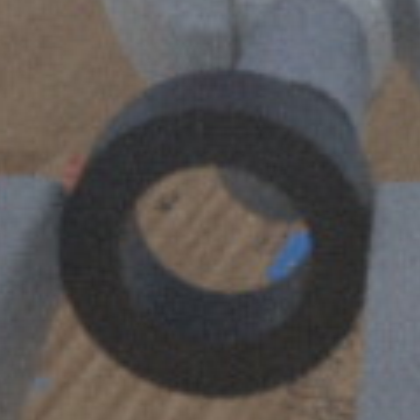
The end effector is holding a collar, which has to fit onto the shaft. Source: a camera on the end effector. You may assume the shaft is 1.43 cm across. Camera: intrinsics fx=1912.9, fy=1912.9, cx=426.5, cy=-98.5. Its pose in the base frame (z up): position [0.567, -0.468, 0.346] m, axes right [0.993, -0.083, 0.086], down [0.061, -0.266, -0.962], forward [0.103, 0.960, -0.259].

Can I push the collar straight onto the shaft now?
Not yet. Swing the collar's rear end 4° closer to the camera, pivoting on its leading end. Shift the collar 0.4 cm right and 0.6 cm closer to the camera. Then push it straight on.
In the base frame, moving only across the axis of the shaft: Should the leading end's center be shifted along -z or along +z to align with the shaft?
+z
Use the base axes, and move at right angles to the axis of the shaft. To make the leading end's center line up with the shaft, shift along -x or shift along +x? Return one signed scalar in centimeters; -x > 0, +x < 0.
-0.5
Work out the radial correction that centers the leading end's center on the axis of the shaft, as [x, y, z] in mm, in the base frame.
[5.1, 0.0, 5.4]
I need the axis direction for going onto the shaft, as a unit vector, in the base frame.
[0.08, 0.99, -0.08]
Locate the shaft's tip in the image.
(286, 152)
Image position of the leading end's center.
(228, 208)
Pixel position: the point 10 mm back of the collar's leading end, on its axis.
(216, 253)
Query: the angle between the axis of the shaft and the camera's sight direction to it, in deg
18
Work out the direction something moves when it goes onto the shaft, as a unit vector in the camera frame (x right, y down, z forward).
[-0.01, -0.18, 0.98]
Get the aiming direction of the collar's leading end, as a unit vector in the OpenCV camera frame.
[0.01, -0.26, 0.97]
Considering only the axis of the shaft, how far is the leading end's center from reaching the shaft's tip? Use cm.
0.2 cm
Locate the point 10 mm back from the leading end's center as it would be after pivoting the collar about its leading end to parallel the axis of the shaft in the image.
(217, 246)
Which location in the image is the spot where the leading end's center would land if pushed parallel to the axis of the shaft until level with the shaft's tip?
(230, 200)
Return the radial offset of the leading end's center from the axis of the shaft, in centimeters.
0.7
